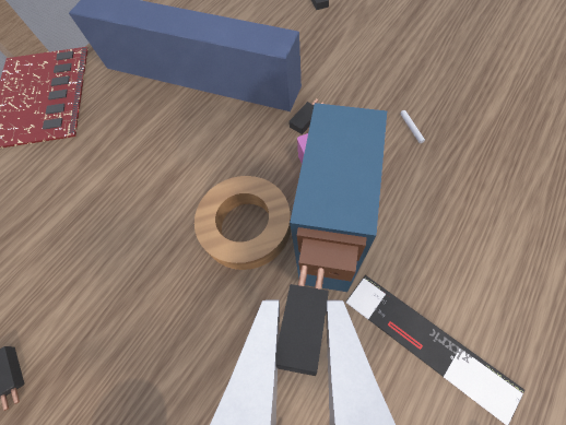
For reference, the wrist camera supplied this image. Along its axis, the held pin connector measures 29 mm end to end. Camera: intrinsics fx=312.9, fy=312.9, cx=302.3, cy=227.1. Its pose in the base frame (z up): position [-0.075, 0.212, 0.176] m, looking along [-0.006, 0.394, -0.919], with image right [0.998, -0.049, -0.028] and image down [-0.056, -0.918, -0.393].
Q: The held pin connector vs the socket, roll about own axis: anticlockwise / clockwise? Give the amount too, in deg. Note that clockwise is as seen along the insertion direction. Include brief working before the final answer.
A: Across its tip, its midline runs from (301, 266) to (324, 270)
Matched to the socket, that would run from (301, 266) to (324, 270)
So it's rolled about 0°
Answer: 0 degrees

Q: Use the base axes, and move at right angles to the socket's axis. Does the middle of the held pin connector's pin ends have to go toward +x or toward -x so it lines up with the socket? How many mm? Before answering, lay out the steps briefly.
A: Move to the right ≈ 4.2 mm, along [0.98, -0.22, -0.02]
Move further from the camera ≈ 6.9 mm, along [-0.02, 0.00, -1.00]
x: 4.2 × 0.98 + 6.9 × -0.02 = 4.0 mm
Answer: 4.0 mm +x

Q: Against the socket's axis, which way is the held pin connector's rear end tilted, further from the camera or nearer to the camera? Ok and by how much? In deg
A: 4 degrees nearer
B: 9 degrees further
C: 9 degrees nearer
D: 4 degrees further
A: C

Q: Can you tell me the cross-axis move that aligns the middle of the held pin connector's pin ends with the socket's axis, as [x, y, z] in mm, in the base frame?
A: [4.0, -0.9, -6.9]

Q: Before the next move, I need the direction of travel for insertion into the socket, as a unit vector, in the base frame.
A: [0.22, 0.98, 0.00]

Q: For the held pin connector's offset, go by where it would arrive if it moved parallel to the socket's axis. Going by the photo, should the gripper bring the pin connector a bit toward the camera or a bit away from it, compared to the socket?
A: A bit away from the camera, 6.9 mm.

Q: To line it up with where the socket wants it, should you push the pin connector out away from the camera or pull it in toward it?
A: Push out

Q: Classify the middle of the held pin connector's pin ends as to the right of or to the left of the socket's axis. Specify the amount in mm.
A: 4.2 mm left

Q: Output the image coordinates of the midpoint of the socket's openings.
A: (326, 272)

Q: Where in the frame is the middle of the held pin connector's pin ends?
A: (313, 268)

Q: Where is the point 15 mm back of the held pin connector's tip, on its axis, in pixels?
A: (304, 316)

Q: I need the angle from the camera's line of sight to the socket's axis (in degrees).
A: 75

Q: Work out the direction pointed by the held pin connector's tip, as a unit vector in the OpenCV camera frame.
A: [0.18, -0.84, 0.51]

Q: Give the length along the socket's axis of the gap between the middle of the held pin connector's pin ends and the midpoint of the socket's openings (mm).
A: 1.2

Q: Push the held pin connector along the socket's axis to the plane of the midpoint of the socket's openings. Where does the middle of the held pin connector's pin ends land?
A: (313, 264)

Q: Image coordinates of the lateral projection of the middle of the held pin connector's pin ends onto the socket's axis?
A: (325, 276)
